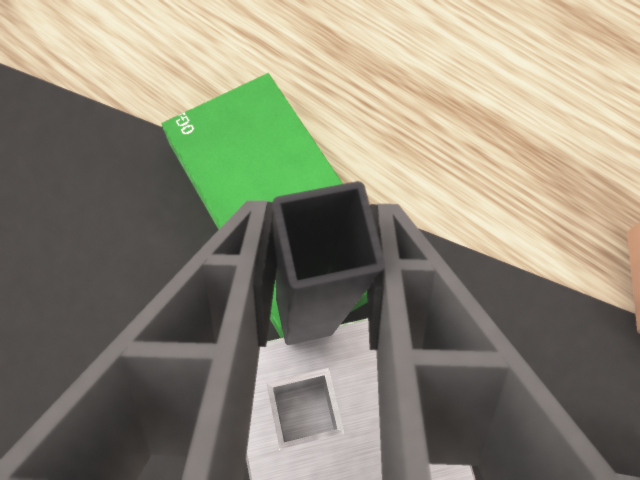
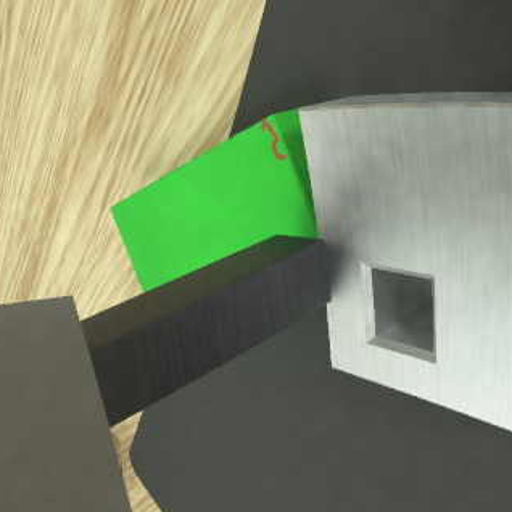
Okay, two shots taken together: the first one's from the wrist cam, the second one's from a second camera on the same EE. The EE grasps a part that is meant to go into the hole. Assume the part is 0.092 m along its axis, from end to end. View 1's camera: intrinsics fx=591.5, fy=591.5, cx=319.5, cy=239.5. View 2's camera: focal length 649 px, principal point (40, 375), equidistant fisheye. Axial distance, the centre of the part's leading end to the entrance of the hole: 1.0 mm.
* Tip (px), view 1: (304, 316)
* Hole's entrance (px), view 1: (304, 407)
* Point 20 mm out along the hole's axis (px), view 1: (304, 400)
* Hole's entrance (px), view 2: (398, 311)
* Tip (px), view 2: (302, 267)
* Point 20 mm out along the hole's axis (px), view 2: (339, 346)
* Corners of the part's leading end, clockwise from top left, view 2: (273, 234), (325, 239), (331, 303), (281, 294)
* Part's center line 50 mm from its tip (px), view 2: (142, 348)
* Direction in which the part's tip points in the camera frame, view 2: [0.83, -0.39, 0.40]
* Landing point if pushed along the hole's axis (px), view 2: (305, 266)
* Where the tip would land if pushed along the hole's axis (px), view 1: (304, 316)

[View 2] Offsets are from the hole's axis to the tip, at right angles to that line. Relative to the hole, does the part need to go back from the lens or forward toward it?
Forward toward the lens, 19.8 mm.

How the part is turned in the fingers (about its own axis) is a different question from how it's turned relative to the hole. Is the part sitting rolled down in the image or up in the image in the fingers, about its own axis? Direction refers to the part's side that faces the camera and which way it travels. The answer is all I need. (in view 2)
Up

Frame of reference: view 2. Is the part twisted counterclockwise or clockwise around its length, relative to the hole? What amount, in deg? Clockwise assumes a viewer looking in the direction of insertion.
0°

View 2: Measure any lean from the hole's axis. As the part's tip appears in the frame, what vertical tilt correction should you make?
Tip tilted down

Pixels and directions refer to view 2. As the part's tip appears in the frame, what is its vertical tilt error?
Tip tilted up

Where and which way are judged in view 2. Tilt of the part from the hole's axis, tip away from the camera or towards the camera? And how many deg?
Away, 6°

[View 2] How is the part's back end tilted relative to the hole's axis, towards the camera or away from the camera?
Towards

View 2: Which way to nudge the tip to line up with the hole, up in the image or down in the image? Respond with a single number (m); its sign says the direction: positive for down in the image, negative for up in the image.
+0.0180
